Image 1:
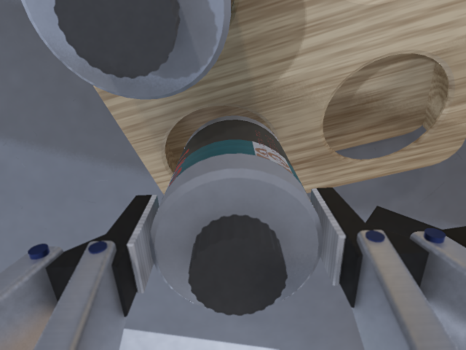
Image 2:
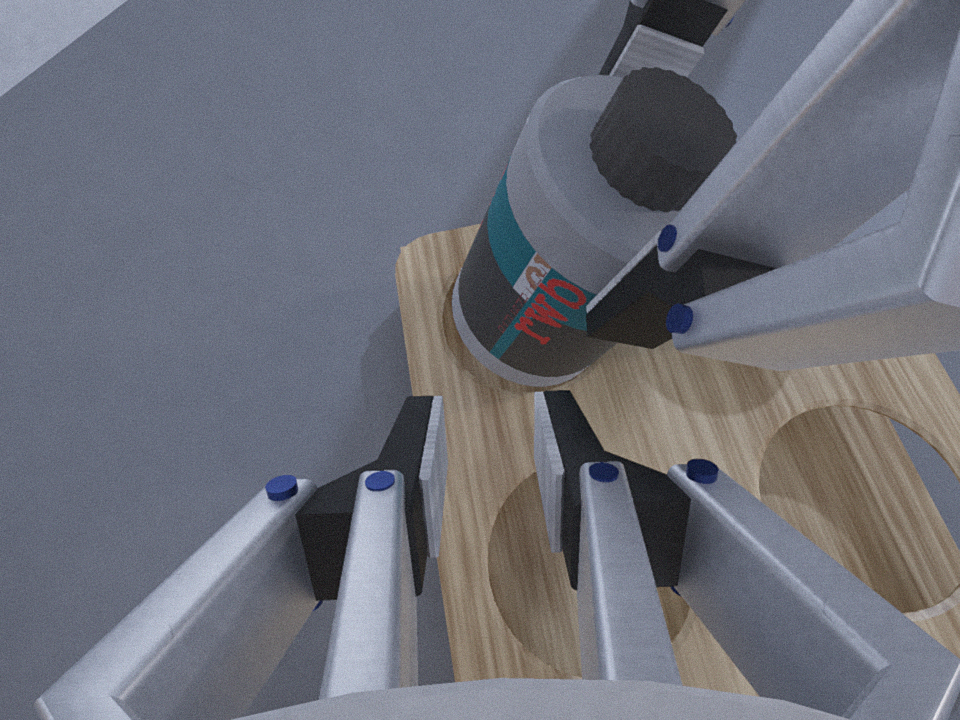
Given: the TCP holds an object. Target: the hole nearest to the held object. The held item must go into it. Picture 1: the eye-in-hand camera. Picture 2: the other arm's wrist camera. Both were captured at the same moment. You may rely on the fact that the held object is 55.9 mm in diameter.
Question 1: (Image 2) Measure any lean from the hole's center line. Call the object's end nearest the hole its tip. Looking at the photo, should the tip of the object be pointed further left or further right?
It should be pointed further right.
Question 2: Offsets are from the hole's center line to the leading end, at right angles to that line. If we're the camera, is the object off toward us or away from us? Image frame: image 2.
toward us
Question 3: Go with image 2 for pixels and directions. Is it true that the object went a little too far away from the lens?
No
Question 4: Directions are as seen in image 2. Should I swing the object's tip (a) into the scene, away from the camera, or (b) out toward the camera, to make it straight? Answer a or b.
a
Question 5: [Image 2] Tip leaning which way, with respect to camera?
Toward the camera.
